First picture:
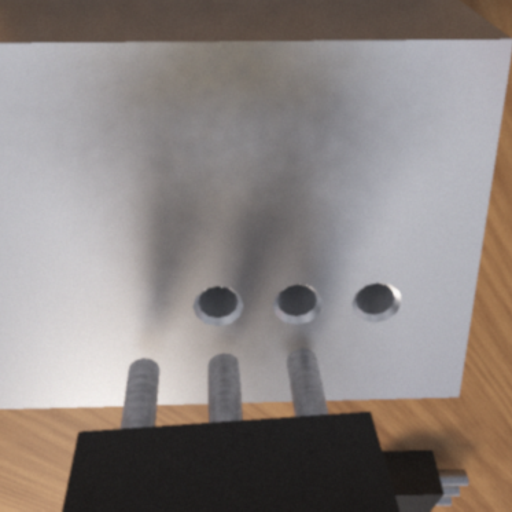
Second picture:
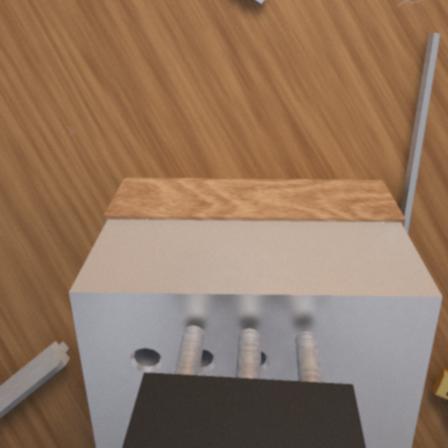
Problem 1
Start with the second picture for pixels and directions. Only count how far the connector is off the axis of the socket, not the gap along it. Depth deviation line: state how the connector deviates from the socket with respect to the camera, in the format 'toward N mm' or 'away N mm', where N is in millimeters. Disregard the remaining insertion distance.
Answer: toward 10.2 mm

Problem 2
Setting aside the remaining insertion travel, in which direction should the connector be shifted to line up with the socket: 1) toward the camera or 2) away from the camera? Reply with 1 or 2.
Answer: 2

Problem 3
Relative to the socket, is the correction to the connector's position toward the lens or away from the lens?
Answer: Away from the lens

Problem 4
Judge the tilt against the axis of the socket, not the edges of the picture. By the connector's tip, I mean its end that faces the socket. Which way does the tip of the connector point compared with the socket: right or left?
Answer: Right

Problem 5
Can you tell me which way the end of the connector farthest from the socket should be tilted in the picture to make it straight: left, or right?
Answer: Right

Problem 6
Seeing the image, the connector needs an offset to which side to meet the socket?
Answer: The left

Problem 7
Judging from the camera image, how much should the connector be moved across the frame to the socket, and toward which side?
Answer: 10.6 mm toward the left

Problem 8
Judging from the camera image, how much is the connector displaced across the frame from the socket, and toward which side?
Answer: 10.6 mm toward the right
